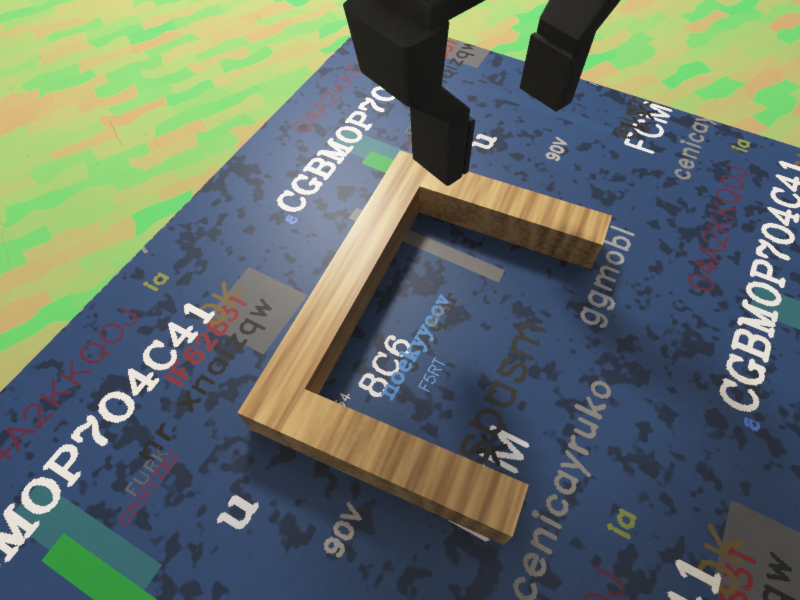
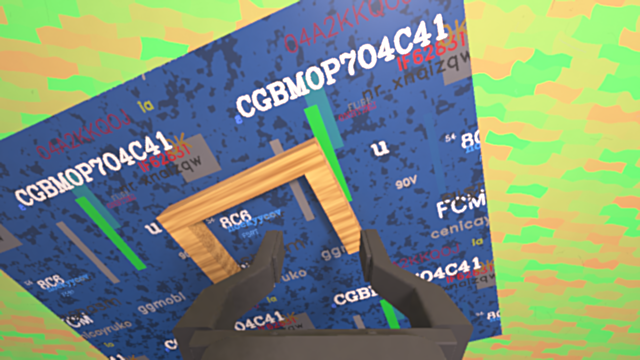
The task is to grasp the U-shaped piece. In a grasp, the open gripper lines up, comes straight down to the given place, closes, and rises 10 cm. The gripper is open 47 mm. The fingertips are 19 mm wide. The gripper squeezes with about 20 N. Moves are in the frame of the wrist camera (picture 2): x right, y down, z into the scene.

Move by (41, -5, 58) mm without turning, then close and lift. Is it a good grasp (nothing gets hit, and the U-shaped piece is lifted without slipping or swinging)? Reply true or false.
false
